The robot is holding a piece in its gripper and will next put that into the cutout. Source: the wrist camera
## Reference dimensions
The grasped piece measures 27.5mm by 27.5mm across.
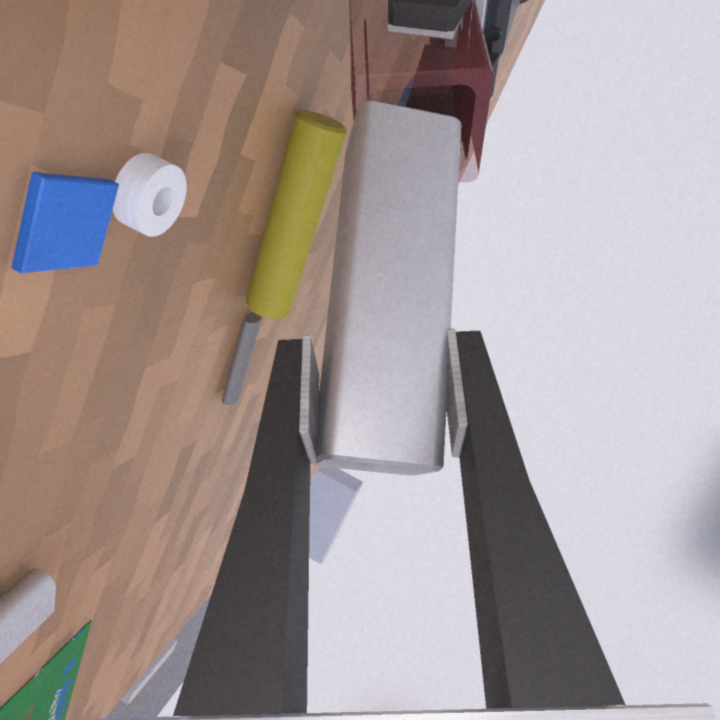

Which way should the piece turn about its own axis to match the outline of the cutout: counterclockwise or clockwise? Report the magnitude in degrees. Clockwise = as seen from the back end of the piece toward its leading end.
14° counterclockwise
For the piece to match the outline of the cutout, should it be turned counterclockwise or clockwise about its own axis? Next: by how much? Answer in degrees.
14° counterclockwise
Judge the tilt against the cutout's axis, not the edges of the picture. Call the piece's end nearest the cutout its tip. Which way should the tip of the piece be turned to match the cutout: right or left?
Left
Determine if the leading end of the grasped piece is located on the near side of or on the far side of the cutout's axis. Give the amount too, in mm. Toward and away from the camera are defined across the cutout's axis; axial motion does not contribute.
3.1 mm to the near side
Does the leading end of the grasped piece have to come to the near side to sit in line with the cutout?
no
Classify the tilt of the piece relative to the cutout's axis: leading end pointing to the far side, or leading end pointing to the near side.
near side
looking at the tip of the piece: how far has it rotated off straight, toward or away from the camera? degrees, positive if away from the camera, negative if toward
-16°
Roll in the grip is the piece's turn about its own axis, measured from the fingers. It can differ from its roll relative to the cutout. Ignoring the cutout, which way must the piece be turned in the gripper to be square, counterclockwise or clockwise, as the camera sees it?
It must be turned counterclockwise in the gripper.
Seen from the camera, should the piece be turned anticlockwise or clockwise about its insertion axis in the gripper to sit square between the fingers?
Anticlockwise
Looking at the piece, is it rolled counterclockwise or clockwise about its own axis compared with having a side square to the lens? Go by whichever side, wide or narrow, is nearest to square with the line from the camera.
clockwise
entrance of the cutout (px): [419, 134]
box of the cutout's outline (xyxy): [366, 83, 477, 178]
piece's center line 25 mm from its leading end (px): [393, 221]
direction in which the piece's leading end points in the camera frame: [0.09, -0.96, 0.25]
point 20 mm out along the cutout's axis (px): [425, 183]
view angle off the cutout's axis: 37°
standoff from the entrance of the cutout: 4.7 mm
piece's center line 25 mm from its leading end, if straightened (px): [406, 202]
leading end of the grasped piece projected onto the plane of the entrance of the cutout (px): [399, 128]
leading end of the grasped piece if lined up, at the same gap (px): [421, 145]
